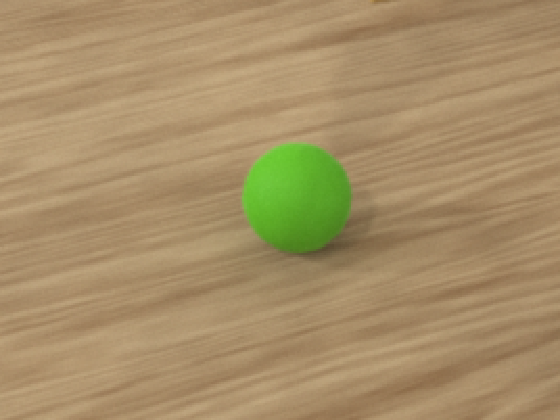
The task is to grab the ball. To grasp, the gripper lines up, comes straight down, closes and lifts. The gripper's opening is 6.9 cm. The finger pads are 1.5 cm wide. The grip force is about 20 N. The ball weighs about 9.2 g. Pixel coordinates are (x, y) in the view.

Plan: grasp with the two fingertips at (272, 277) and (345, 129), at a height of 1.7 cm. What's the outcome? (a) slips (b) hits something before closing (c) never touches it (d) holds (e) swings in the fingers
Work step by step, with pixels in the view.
Way in: clear.
The fingers overlap it by 1.3 cm from their tips.
Width at the pads: 2.9 cm
Once gripped, the pads press on it about 10° from head-on.
Weight: about 9.2 g
Center of mass: (297, 197), 0.5 cm horizontally from the middle of where it's gripped
The pads can hold that.
Answer: d
